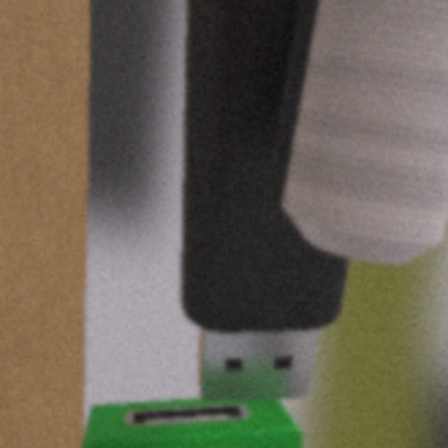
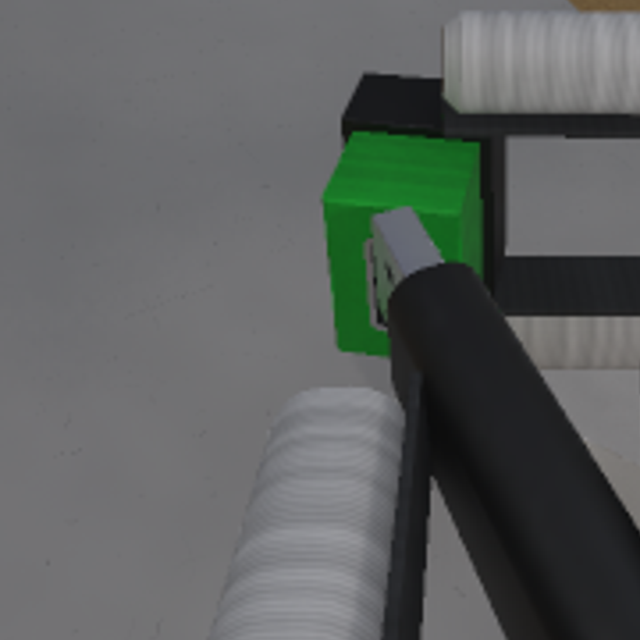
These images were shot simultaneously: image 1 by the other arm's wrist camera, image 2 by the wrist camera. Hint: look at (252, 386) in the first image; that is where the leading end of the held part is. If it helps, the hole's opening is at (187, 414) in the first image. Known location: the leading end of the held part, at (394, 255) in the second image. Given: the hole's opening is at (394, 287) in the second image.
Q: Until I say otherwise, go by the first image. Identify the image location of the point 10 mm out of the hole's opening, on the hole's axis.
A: (181, 327)

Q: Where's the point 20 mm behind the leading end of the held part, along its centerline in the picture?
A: (265, 241)

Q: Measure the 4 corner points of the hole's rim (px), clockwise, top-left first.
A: (133, 412), (238, 405), (243, 416), (133, 424)

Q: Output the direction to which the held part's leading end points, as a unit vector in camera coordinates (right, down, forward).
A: [0.01, 0.84, 0.54]

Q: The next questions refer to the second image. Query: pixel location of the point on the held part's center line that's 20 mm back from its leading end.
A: (465, 388)

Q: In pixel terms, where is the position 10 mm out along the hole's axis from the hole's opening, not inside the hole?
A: (371, 354)

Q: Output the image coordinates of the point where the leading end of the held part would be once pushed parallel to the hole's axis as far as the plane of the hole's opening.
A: (400, 236)

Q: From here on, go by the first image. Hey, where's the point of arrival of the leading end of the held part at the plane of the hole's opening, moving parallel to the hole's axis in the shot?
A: (253, 412)

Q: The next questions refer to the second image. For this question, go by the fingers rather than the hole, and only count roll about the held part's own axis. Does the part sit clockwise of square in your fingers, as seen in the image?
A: Yes

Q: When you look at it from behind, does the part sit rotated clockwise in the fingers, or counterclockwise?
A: clockwise

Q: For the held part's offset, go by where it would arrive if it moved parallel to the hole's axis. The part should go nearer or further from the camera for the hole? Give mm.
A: Further, 7 mm.

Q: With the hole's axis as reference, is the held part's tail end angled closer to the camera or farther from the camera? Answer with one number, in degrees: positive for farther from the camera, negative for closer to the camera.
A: -13

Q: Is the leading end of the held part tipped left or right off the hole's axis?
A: Left

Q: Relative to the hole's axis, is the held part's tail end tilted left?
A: No
